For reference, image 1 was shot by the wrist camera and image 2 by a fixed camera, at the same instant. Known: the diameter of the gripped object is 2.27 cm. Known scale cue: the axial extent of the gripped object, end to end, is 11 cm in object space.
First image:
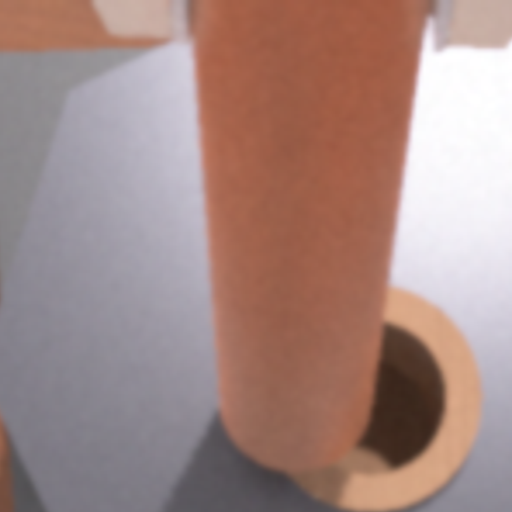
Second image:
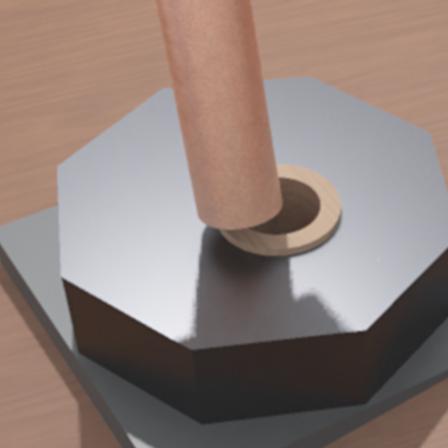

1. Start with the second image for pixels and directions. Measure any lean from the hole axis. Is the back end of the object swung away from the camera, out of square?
Yes
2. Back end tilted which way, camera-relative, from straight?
Away from the camera.
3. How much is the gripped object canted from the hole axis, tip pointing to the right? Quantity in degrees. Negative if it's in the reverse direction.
5
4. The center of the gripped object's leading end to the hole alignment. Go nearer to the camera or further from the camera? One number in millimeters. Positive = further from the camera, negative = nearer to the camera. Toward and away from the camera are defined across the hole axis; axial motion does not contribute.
5.9
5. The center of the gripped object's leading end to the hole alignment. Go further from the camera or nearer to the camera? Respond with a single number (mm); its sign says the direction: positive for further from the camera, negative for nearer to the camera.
5.9
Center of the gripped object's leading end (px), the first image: (295, 400)
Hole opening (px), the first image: (371, 397)
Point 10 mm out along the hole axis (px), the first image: (374, 384)
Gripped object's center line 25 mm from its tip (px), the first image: (298, 319)
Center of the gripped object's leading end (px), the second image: (239, 207)
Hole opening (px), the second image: (277, 205)
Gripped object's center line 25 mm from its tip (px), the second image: (224, 122)
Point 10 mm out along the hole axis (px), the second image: (276, 177)
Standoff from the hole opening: 5.3 mm
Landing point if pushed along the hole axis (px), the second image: (241, 222)
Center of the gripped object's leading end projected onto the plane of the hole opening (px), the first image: (295, 406)
